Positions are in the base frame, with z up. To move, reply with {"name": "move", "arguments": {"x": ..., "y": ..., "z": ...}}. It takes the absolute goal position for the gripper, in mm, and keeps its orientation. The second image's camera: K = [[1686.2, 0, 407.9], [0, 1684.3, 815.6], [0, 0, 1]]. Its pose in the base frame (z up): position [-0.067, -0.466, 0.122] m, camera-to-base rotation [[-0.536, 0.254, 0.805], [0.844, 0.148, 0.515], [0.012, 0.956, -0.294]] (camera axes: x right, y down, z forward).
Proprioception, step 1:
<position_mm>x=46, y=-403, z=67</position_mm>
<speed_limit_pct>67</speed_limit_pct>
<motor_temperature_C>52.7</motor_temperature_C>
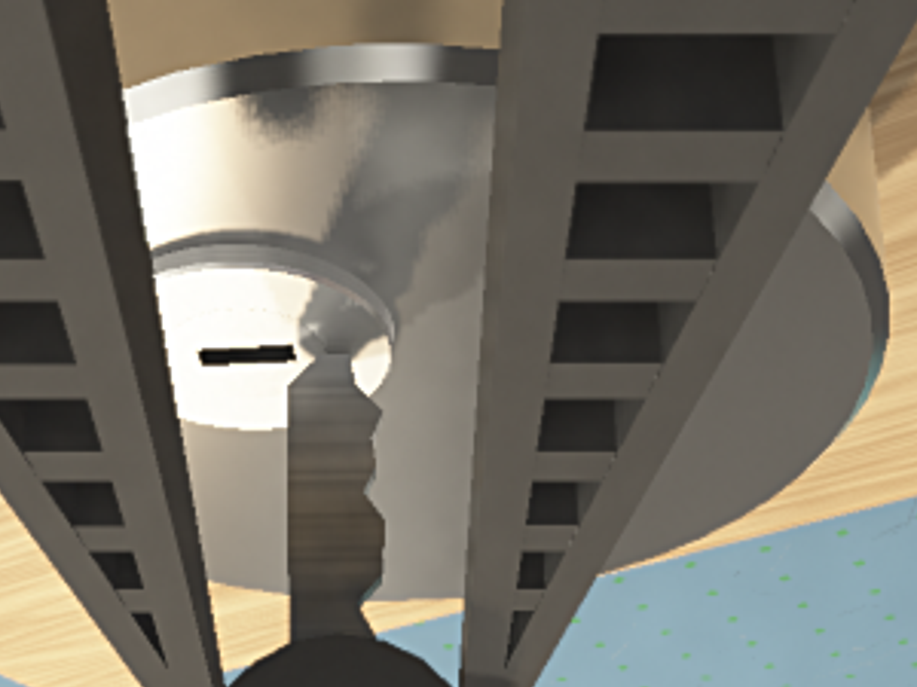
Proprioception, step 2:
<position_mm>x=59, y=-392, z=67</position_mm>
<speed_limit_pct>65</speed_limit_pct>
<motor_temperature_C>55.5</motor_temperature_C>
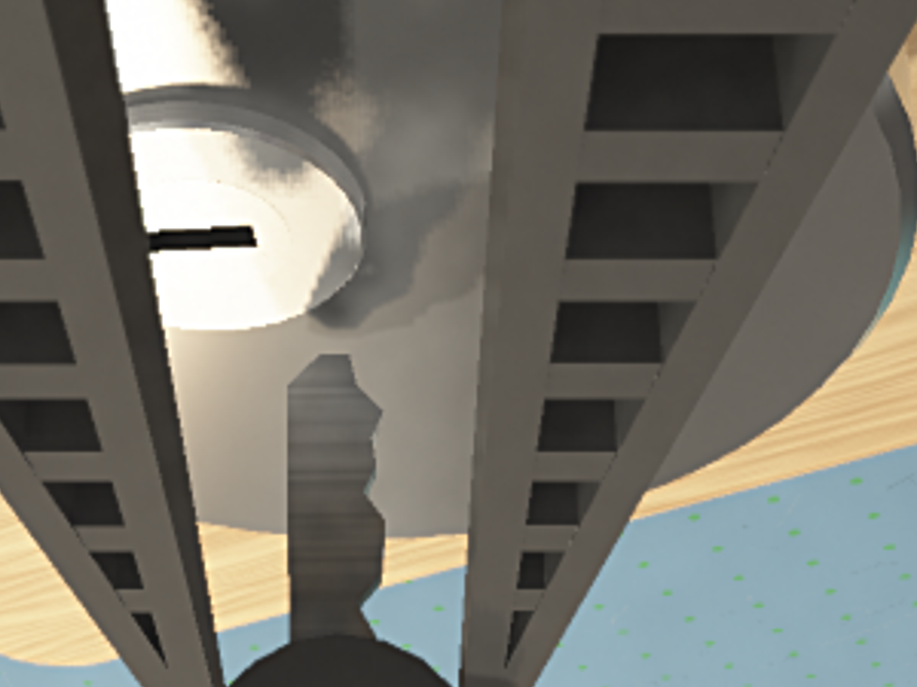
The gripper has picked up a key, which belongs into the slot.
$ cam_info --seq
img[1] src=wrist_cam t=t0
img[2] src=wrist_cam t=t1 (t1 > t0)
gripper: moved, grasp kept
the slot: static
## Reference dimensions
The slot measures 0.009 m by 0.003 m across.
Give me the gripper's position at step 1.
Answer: x=46, y=-403, z=67

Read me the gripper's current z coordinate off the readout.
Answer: 67 mm

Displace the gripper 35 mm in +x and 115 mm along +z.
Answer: {"name": "move", "arguments": {"x": 94, "y": -392, "z": 182}}
